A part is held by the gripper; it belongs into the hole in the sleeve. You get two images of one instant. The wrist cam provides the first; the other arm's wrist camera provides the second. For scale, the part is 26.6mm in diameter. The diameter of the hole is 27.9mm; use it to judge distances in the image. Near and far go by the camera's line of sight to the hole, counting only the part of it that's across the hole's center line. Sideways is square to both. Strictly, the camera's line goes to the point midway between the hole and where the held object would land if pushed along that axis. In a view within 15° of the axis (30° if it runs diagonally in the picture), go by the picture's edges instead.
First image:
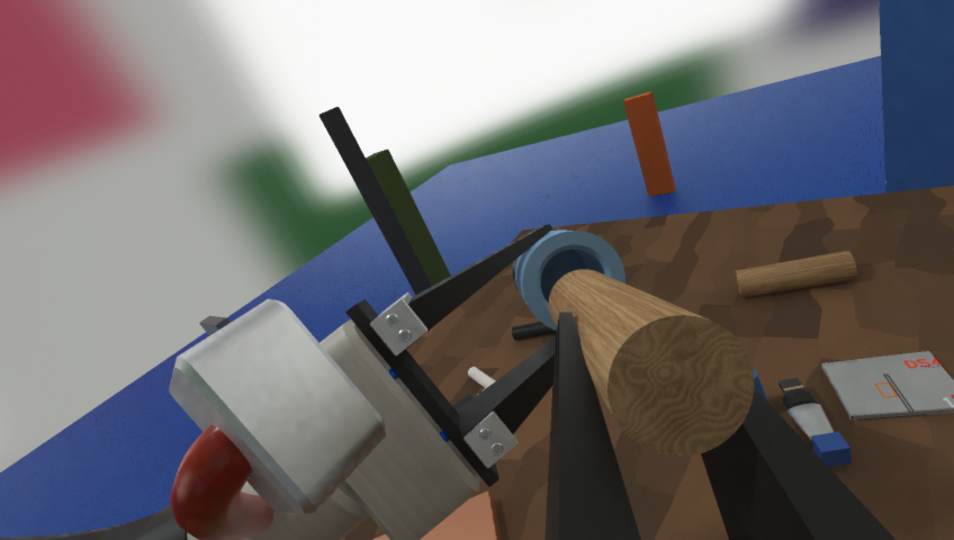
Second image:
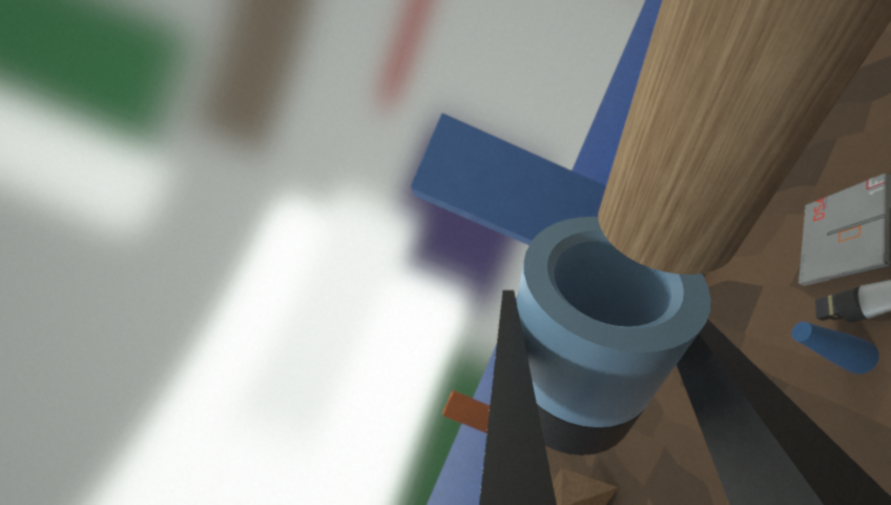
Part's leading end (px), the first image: (583, 303)
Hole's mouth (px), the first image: (574, 282)
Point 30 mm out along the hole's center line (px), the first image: (592, 292)
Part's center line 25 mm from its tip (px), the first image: (598, 316)
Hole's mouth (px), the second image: (613, 274)
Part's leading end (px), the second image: (665, 225)
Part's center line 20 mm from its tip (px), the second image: (704, 139)
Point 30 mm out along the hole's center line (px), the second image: (655, 169)
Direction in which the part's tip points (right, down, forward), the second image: [0.02, 0.69, 0.72]
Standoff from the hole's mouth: 19.3 mm
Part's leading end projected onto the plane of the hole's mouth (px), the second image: (636, 286)
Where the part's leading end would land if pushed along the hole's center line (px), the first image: (572, 296)
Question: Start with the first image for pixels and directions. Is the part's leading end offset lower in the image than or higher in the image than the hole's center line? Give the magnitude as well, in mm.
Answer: 5.9 mm lower
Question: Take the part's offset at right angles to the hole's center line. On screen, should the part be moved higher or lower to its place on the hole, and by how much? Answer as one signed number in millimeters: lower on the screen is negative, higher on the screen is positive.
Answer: +5.9 mm
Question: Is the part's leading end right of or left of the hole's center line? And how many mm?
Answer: 0.5 mm left
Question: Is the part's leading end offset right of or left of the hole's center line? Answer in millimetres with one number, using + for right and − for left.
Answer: -0.5
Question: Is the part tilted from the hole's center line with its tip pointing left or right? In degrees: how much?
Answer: 2 deg right
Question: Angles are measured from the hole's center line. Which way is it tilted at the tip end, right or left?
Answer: right
